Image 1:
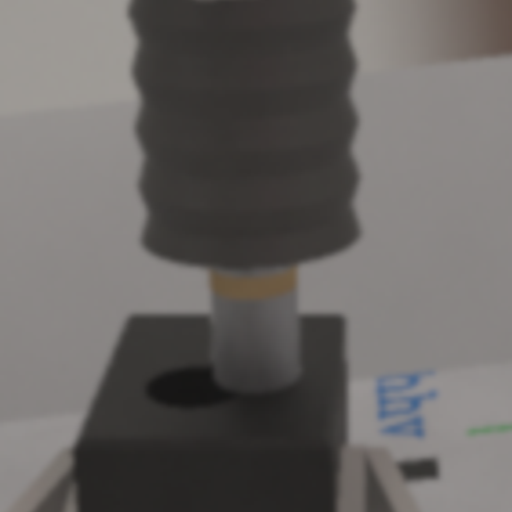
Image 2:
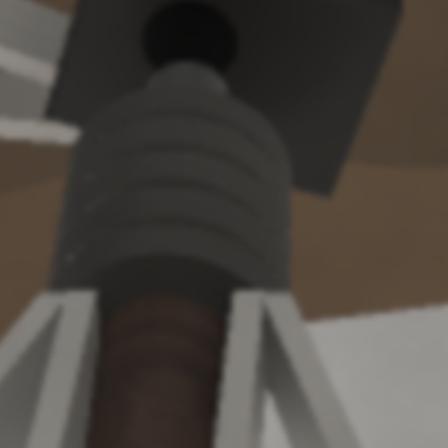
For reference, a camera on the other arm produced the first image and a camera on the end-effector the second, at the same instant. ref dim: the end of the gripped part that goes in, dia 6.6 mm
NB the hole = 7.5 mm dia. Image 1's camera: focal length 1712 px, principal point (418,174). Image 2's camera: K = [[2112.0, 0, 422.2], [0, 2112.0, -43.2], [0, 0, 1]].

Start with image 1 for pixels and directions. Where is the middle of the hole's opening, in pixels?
(194,386)
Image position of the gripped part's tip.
(257,376)
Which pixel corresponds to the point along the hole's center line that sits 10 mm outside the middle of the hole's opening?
(188,264)
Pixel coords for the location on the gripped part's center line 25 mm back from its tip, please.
(244,58)
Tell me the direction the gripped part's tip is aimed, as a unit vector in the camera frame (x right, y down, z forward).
[0.01, 0.96, 0.27]
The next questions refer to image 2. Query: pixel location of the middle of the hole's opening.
(189,42)
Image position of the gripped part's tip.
(187,96)
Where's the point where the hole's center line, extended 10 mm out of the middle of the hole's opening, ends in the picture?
(177,111)
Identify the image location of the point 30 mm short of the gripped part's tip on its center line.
(165,339)
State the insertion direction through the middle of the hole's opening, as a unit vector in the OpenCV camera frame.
[-0.01, -0.47, 0.88]
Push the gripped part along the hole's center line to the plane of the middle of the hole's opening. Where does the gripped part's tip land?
(187,94)
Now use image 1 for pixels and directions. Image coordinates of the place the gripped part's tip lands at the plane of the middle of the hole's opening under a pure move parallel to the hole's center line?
(257,380)
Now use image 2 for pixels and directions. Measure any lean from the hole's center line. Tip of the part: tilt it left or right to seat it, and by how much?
Right by 2°
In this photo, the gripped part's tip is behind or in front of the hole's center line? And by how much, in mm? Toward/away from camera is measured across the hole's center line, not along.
Behind, 4.8 mm
